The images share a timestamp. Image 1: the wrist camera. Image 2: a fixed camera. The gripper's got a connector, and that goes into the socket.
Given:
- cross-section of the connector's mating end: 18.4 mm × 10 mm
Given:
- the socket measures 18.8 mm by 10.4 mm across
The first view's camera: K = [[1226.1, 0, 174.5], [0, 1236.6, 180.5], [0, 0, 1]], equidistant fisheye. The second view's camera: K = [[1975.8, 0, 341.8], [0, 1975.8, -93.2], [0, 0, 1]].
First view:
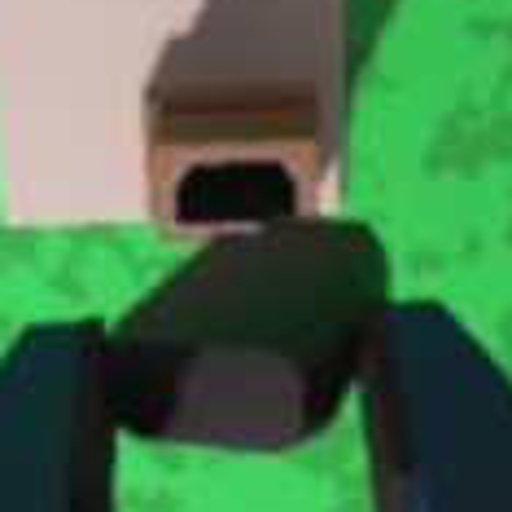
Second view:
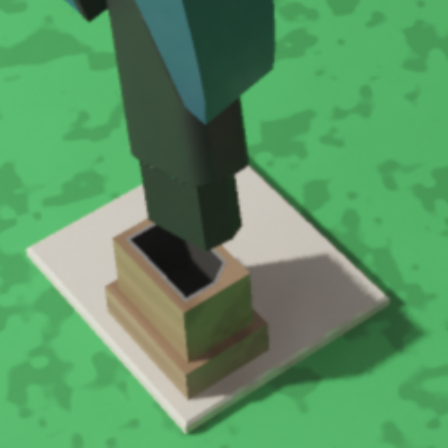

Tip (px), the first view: (319, 252)
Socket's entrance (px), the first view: (236, 192)
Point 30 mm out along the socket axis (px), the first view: (245, 284)
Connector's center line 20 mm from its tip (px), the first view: (281, 300)
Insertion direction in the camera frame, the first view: [0.01, -0.37, 0.93]
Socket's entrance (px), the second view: (180, 255)
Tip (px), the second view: (199, 226)
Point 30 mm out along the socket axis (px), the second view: (169, 142)
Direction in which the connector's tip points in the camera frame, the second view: [0.11, 0.94, 0.31]
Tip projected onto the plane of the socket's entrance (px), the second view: (205, 293)
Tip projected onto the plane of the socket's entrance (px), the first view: (307, 200)
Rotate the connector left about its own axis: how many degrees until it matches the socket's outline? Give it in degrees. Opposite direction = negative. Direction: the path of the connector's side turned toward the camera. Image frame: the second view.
2
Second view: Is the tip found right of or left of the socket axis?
Right
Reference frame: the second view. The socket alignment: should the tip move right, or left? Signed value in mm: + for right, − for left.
-4.0
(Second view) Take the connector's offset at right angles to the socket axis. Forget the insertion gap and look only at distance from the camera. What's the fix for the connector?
Move it away from the camera.
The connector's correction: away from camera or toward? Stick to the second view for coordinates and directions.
Away from the camera.
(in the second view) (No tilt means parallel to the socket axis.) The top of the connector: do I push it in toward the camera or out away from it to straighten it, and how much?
In toward the camera, 21 degrees
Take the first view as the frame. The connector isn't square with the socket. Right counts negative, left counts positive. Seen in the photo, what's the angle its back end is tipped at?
18°
